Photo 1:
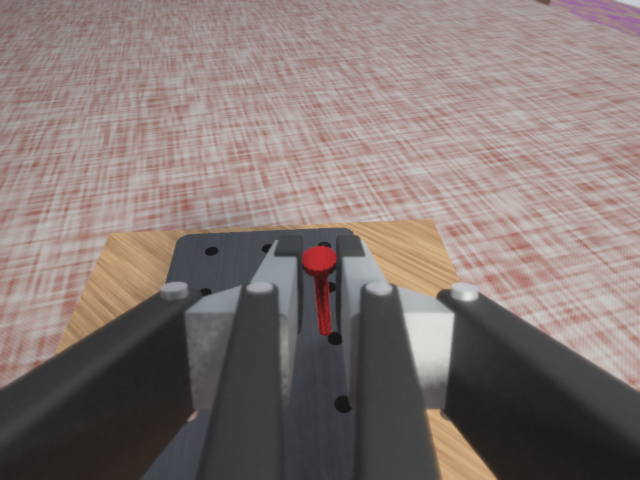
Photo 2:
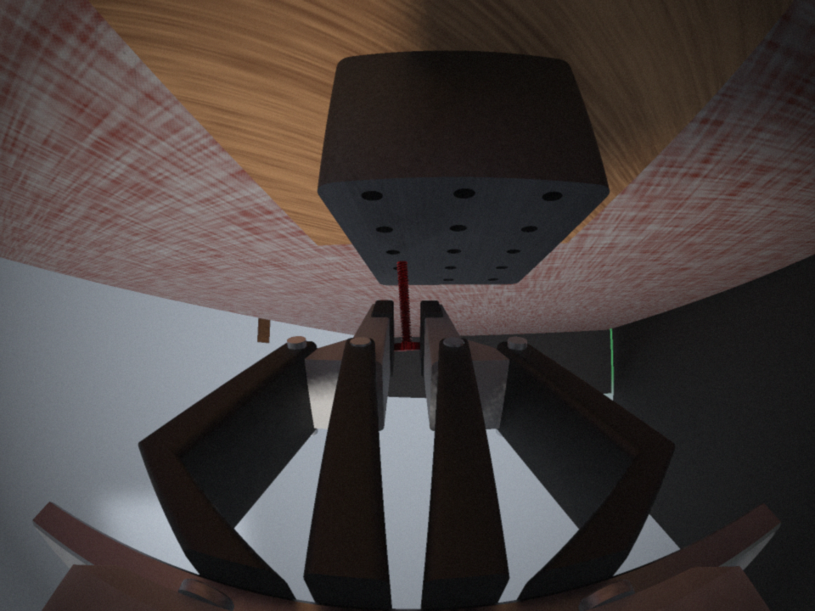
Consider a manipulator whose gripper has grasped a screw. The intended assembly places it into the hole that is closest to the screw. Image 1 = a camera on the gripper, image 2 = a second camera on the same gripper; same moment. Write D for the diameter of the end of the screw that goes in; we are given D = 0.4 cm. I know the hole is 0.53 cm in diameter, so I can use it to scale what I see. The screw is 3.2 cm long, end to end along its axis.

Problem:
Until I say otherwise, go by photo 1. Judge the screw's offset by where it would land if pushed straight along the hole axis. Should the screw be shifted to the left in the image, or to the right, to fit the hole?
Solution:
It should be shifted to the right.
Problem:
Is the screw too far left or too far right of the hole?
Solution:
left
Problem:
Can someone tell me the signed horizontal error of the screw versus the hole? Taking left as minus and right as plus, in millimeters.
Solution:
-3.4 mm
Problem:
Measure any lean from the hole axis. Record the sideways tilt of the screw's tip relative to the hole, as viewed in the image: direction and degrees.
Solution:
Right, 3.5°
